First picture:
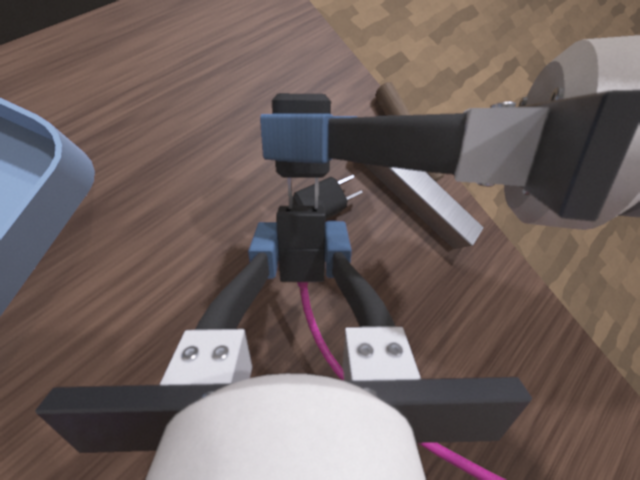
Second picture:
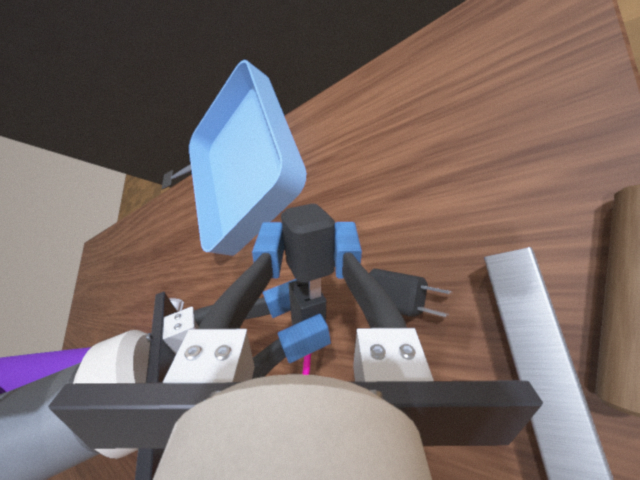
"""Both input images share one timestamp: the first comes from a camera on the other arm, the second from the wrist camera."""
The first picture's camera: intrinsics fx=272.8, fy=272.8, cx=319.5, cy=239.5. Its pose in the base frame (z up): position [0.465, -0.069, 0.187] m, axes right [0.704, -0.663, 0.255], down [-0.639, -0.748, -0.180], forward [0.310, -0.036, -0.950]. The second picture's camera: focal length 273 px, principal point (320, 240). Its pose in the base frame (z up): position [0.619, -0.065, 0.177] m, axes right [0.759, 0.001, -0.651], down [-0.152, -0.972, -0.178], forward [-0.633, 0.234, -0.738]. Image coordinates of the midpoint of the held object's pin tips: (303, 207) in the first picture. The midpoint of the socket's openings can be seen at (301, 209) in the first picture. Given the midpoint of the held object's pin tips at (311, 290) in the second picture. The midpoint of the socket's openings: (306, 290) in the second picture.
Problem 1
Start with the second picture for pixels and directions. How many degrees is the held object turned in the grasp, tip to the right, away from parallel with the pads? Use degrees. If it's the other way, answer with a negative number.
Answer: 1
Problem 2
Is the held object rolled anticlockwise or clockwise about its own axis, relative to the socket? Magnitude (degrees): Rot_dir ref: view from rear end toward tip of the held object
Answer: Anticlockwise, 1 degree
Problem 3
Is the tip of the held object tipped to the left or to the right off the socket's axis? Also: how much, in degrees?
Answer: Right, 1 degree
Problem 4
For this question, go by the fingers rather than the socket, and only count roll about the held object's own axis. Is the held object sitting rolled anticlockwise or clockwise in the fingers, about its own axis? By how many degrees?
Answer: Anticlockwise, 24 degrees
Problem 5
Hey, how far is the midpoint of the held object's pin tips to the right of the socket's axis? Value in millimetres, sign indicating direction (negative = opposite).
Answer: 2.6
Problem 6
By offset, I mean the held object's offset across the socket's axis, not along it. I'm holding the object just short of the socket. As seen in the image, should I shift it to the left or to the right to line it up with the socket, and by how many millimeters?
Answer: To the left, 2.6 mm
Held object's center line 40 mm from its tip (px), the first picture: (302, 118)
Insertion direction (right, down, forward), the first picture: [-0.01, 0.92, 0.40]
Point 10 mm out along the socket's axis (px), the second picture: (306, 277)
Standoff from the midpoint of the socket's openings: 0.5 mm
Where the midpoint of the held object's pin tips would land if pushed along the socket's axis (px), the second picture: (311, 291)
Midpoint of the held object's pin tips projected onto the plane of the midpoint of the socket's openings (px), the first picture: (303, 208)
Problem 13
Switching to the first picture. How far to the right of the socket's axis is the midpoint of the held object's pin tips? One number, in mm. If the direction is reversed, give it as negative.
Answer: 1.2
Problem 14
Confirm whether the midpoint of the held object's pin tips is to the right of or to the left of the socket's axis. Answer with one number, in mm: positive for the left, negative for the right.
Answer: -1.2
